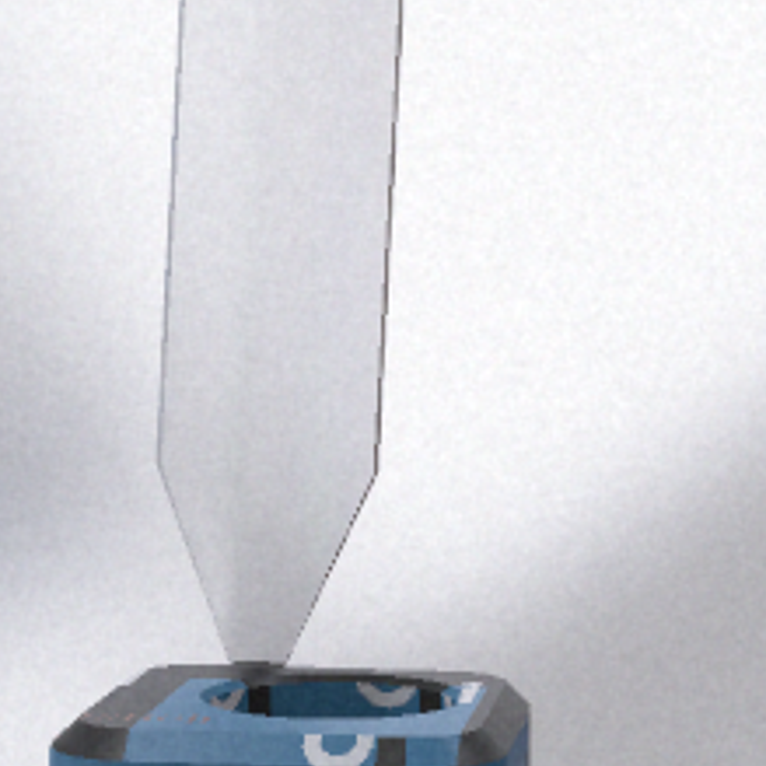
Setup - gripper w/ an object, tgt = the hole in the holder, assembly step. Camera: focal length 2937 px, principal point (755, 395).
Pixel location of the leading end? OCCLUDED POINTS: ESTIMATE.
(257, 664)
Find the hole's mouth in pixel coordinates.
(333, 695)
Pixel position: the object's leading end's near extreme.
(256, 668)
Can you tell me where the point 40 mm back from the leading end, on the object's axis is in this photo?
(285, 136)
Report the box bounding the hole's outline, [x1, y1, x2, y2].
[208, 674, 457, 717]
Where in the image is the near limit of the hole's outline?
(335, 717)
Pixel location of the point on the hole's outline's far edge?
(332, 674)
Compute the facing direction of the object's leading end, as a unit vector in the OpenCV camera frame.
[-0.06, 1.00, 0.03]
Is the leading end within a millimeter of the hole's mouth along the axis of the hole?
yes
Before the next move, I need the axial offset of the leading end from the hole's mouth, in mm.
0.3 mm
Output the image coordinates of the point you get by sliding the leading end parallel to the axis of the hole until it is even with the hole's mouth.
(257, 669)
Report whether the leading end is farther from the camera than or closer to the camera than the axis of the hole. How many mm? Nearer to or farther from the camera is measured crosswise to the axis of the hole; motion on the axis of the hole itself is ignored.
farther, 11.2 mm
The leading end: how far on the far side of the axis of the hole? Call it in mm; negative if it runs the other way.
11.2
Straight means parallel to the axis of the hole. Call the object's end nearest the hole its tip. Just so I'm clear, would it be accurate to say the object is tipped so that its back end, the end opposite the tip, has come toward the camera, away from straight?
No
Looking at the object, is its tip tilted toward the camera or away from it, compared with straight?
toward
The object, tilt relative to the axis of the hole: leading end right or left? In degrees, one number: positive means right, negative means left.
-2
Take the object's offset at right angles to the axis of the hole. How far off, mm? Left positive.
5.6 mm
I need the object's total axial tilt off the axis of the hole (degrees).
3 degrees
